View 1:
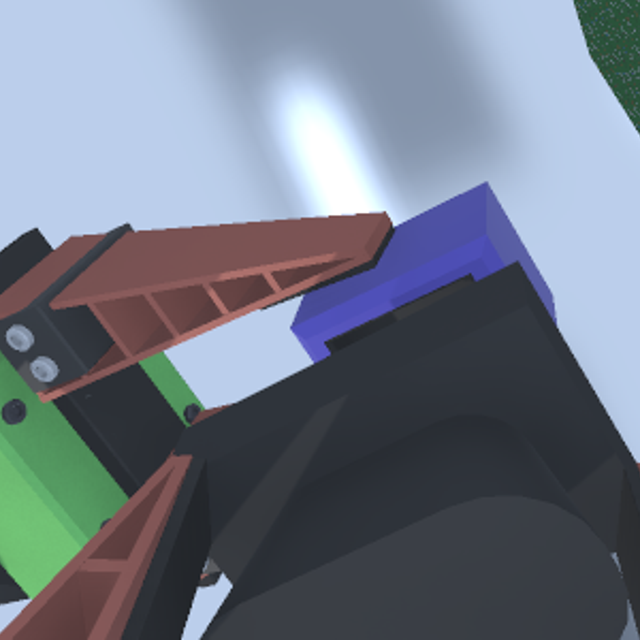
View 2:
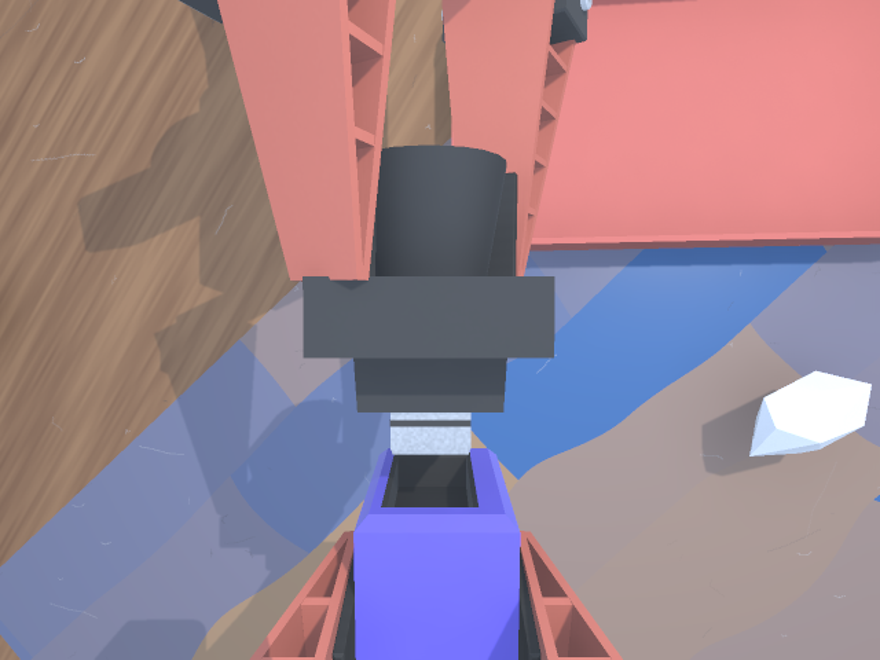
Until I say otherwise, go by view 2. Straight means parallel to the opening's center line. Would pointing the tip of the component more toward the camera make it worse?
Yes
